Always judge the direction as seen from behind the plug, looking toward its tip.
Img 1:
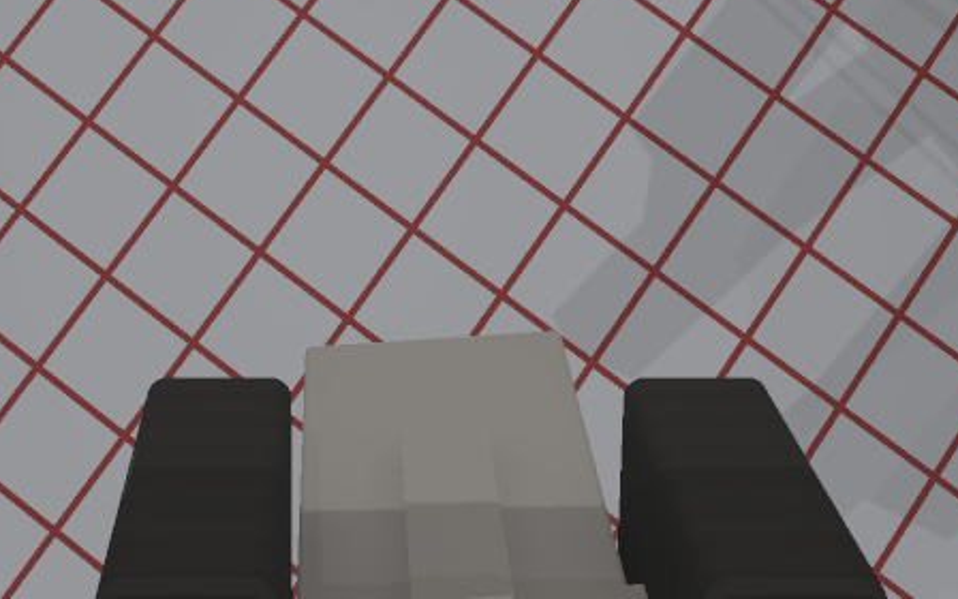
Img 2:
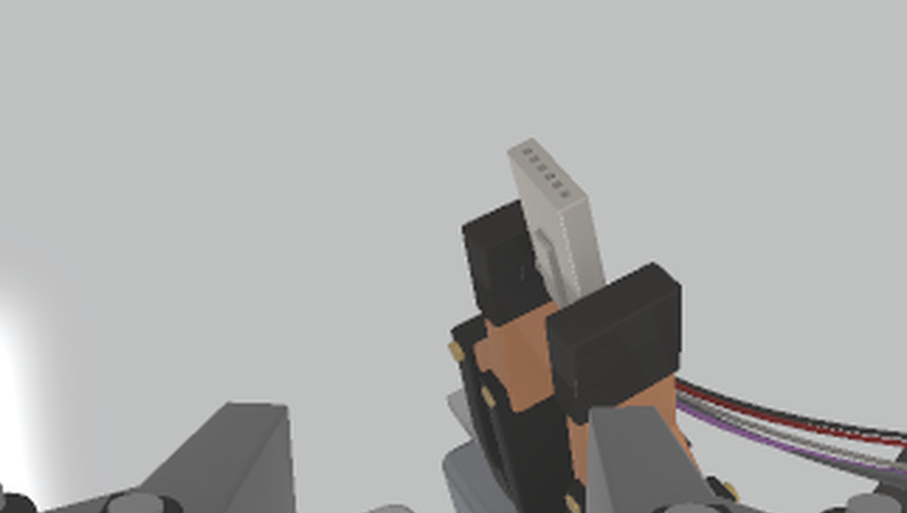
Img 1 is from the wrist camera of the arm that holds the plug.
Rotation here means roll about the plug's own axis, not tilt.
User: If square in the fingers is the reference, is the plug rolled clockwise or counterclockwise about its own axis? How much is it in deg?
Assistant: 4 degrees counterclockwise
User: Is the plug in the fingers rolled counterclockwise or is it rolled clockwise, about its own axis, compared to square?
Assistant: counterclockwise
